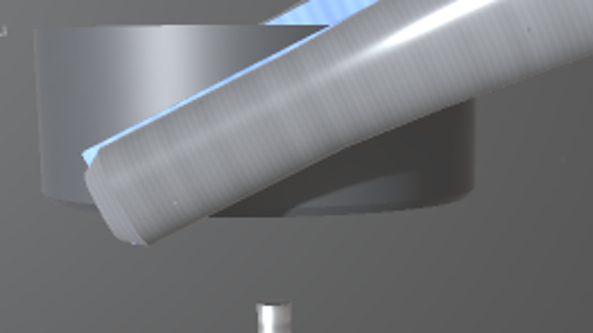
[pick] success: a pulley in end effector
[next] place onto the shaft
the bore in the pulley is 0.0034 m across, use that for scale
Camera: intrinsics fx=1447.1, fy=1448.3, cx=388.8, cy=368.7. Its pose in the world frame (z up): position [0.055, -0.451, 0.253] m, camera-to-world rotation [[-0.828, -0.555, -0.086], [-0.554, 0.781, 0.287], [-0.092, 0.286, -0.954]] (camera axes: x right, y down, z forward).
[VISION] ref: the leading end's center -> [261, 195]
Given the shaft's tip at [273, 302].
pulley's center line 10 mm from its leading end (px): [259, 84]
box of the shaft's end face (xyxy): [257, 298, 290, 305]
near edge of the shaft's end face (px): [274, 305]
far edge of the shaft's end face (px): [273, 298]
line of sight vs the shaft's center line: 78°
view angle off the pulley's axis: 85°
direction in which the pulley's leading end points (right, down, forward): [0.01, 0.98, 0.21]
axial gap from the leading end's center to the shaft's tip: 10 mm
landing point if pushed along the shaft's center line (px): [264, 299]
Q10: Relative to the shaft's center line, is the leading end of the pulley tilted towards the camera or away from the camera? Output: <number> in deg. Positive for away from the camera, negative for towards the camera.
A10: -3
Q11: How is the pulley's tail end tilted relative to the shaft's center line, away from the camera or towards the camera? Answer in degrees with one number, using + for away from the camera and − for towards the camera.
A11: 3
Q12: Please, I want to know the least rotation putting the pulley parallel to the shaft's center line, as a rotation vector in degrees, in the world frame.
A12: [-2, -1, 0]
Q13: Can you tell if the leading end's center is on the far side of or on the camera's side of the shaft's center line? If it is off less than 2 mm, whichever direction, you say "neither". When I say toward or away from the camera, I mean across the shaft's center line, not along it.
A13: neither
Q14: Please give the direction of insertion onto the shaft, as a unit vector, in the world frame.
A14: [-0.56, 0.83, 0.03]
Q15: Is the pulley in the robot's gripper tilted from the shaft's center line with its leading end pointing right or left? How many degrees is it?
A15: 0°
